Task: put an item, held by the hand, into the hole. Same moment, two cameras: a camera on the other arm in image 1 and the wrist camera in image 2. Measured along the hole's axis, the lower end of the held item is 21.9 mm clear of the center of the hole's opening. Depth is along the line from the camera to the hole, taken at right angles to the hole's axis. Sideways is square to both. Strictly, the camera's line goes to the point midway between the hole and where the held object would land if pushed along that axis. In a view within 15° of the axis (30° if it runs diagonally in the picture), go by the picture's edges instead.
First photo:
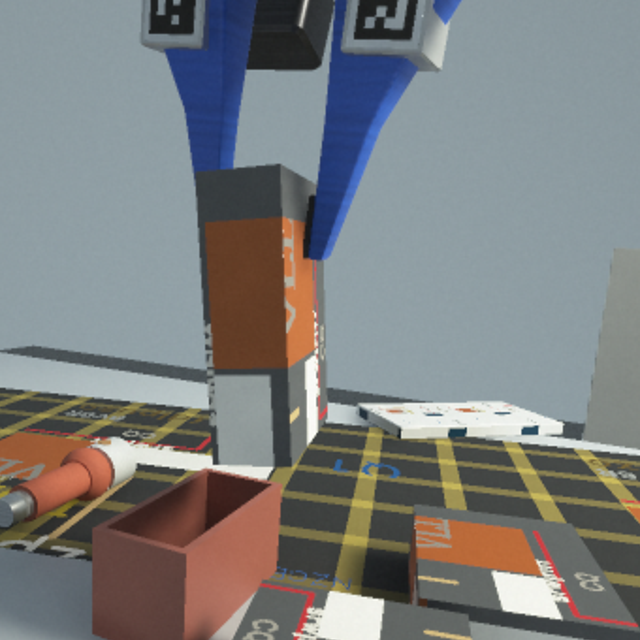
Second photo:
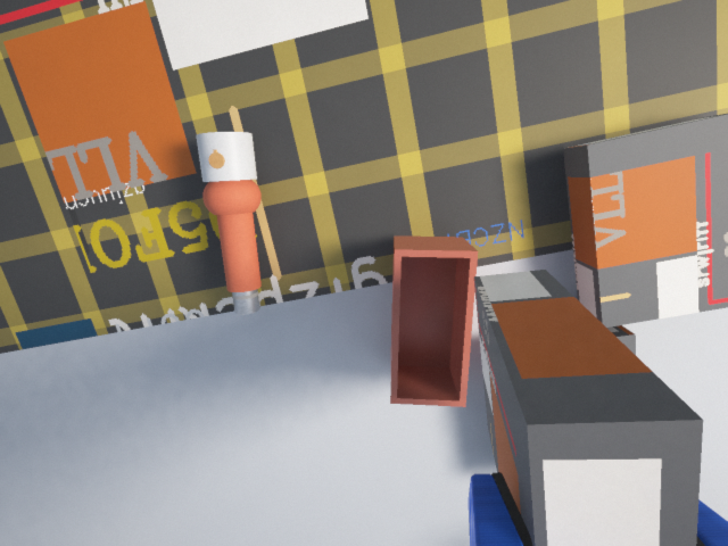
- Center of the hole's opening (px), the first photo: (197, 503)
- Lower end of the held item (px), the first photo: (276, 438)
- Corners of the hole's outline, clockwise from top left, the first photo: (105, 527), (207, 470), (272, 484), (183, 548)
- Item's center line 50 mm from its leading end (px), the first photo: (268, 245)
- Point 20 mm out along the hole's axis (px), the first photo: (199, 435)
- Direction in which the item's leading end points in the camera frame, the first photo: [0.05, 0.98, 0.19]
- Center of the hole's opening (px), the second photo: (431, 331)
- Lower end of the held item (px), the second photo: (514, 354)
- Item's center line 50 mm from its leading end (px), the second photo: (572, 490)
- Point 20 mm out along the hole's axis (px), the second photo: (438, 357)
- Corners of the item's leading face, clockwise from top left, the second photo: (473, 276), (545, 269), (553, 426), (488, 428)
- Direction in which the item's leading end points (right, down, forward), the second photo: [0.17, -0.26, 0.95]
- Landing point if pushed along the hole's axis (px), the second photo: (495, 325)
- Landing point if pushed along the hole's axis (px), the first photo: (272, 516)
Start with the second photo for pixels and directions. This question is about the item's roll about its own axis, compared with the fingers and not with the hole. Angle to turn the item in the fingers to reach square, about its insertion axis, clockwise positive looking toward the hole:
+9°
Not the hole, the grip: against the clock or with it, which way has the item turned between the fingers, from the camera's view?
against
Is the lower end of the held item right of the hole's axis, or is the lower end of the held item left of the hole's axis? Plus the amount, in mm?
Right, 20.7 mm
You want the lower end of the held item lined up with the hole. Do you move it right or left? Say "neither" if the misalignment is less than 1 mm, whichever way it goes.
Left
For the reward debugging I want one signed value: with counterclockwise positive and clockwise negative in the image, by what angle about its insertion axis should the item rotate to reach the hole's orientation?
-9°
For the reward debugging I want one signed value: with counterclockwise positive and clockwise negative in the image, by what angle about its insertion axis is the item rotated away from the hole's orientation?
9°
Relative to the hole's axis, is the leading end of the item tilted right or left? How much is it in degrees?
Right, 6°
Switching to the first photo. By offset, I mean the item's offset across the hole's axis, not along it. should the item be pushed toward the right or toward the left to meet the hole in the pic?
toward the left
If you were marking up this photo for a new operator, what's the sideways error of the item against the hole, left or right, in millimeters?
Right, 20.8 mm
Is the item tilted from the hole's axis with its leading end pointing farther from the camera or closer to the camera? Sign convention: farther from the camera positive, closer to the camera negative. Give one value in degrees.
-1
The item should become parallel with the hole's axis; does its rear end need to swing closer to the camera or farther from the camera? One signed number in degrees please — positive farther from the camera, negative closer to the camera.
-1
